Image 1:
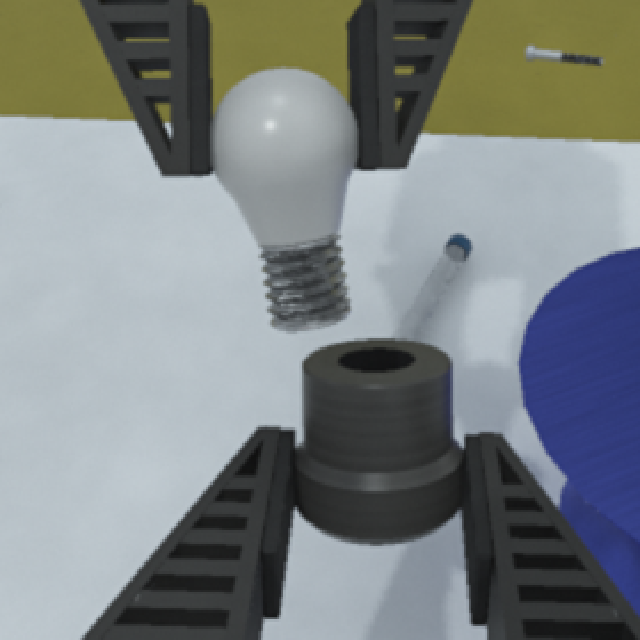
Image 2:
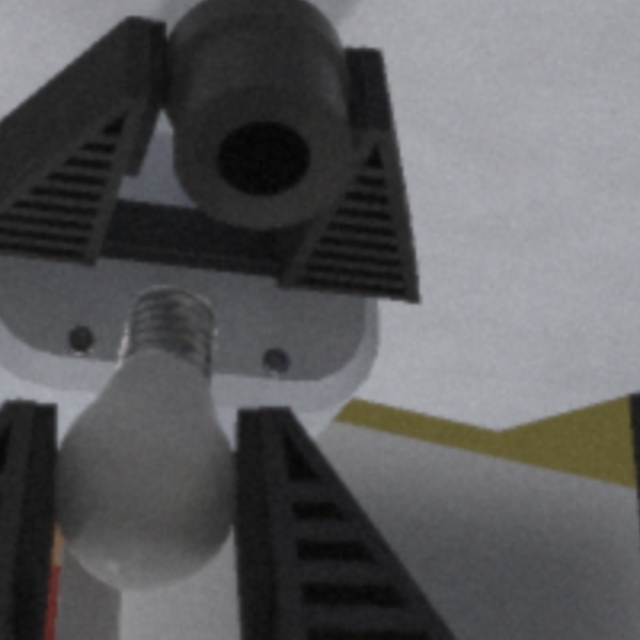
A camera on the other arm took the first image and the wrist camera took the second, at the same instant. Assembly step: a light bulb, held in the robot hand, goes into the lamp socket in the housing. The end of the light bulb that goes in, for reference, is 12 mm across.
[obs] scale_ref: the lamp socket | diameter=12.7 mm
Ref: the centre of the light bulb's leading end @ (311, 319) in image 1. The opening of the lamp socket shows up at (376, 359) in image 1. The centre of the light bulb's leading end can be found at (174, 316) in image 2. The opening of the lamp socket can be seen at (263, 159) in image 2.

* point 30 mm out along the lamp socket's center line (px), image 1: (373, 174)
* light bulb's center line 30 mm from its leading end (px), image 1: (279, 108)
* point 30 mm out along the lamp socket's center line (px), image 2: (283, 332)
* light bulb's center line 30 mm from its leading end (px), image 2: (138, 523)
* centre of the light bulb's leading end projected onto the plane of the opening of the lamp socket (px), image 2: (173, 252)
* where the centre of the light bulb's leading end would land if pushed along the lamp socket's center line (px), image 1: (313, 401)
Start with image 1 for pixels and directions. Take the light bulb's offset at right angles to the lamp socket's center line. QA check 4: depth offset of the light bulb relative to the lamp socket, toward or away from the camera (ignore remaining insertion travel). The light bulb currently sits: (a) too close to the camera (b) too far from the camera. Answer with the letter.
a
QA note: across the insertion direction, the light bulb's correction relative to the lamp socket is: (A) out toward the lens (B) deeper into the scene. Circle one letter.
B
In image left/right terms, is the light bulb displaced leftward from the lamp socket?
Yes
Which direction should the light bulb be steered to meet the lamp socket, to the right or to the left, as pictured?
It should be steered to the right.
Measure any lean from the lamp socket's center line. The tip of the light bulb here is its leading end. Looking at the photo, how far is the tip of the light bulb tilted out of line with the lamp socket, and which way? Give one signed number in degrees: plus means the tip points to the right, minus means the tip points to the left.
8°
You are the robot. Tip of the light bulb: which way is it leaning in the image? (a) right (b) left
a
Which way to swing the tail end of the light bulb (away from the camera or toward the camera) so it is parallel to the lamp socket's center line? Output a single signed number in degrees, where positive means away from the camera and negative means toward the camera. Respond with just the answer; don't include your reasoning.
1
